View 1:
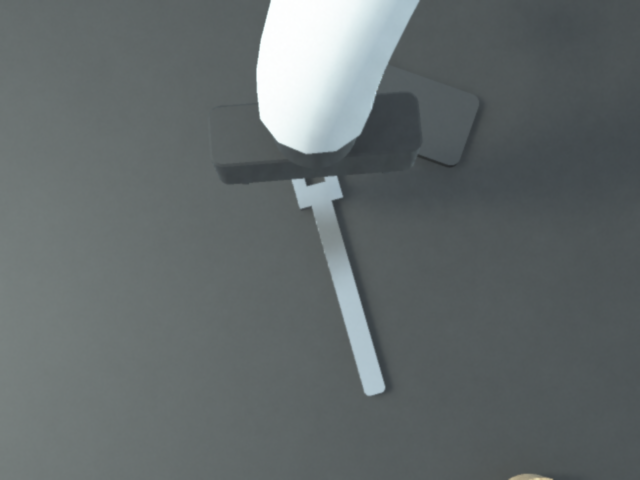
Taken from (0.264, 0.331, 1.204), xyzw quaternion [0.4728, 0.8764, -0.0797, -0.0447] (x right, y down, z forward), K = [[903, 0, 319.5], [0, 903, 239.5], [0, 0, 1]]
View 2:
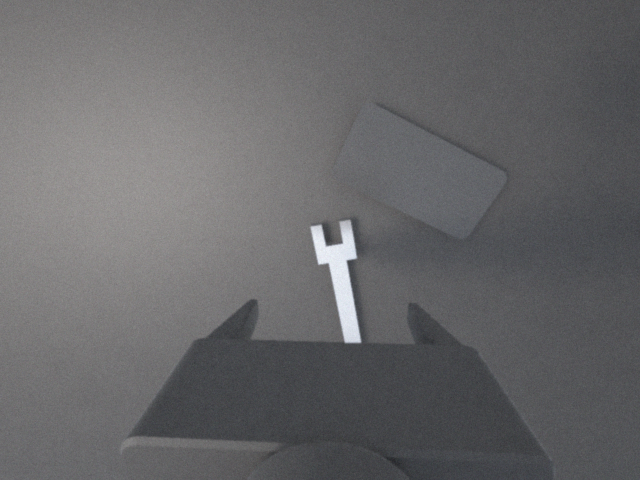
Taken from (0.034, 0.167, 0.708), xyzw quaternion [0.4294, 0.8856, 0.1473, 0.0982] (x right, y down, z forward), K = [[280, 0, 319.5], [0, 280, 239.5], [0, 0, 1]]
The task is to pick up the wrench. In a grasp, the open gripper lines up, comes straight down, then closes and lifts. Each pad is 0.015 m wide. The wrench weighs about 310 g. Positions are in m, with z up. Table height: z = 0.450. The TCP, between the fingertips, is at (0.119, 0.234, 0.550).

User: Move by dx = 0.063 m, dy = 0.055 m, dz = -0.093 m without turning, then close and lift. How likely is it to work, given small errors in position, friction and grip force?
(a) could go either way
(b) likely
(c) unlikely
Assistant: b
